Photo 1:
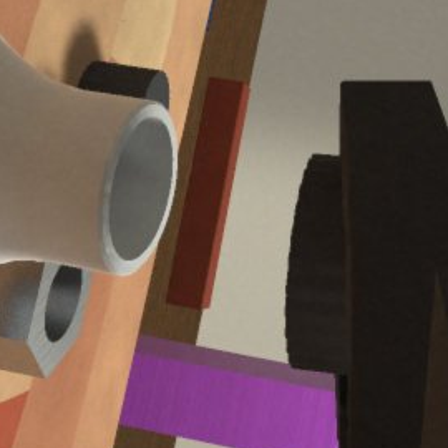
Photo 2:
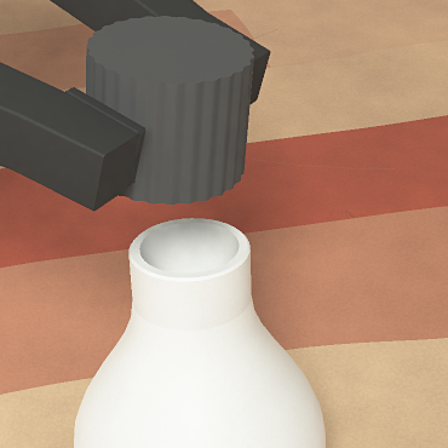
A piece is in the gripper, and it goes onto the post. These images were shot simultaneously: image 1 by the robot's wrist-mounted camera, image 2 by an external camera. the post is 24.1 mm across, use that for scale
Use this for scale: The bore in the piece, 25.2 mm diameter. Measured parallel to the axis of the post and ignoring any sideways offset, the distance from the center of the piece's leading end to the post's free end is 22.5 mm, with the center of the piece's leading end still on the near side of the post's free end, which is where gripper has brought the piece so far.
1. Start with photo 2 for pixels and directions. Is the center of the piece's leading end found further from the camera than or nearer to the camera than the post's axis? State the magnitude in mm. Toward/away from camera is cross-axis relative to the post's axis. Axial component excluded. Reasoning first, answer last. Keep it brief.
Photo 2: leading end at (165, 163), post at (189, 246)
Photo 1: leading end at (305, 259), post at (143, 188)
Let g be the gap along the axis, d the offset away from photo 2's camera, and s the offset to the right in photo 2
s ≈ -3.6 mm
In photo 2 it looks 15.4 mm out along the axis: 0.86 g + 0.51 d = 15.4
In photo 1 it looks 23.3 mm out along the axis: 0.92 g - 0.38 d + 0.11 s = 23.3
Solving: g = 22.5 mm, d = -7.8 mm
Final answer: 7.8 mm nearer
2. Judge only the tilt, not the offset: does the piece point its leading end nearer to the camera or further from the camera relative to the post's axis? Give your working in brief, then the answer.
Leading end at (165, 163)
20 mm back along its center line: (170, 63)
If it were straight, that would be at (158, 60)
The difference has a component of 2.2 px nearer to the camera
At about 2.1 px/mm, that's 2.2 / 2.1 = 1.0 mm
Its tail end leans asin(1.0 / 20) = 3° that way, so its leading end points further from the camera
Final answer: Further
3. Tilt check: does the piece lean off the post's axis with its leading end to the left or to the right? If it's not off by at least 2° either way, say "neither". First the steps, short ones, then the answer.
Leading end at (165, 163)
20 mm back along its center line: (170, 63)
If it were straight, that would be at (158, 60)
The difference has a component of 11.0 px to the right
At about 5.75 px/mm, that's 11.0 / 5.75 = 1.9 mm
Its tail end leans asin(1.9 / 20) = 5° that way, so its leading end points to the left
Final answer: Left
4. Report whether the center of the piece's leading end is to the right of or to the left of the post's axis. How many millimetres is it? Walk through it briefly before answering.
Leading end at (165, 163), post at (189, 246)
Gap along the axis ≈ 22.5 mm
Pushed straight on, it lands at (171, 268)
Its miss has a component of 18.6 px to the left
Scale that way ≈ 5.14 px/mm
Offset = 18.6 / 5.14 = 3.6 mm
Final answer: 3.6 mm left
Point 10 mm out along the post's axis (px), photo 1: (211, 200)
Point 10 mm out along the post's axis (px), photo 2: (186, 202)
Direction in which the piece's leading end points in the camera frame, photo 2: [-0.06, 0.86, 0.51]
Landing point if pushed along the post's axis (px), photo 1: (153, 230)
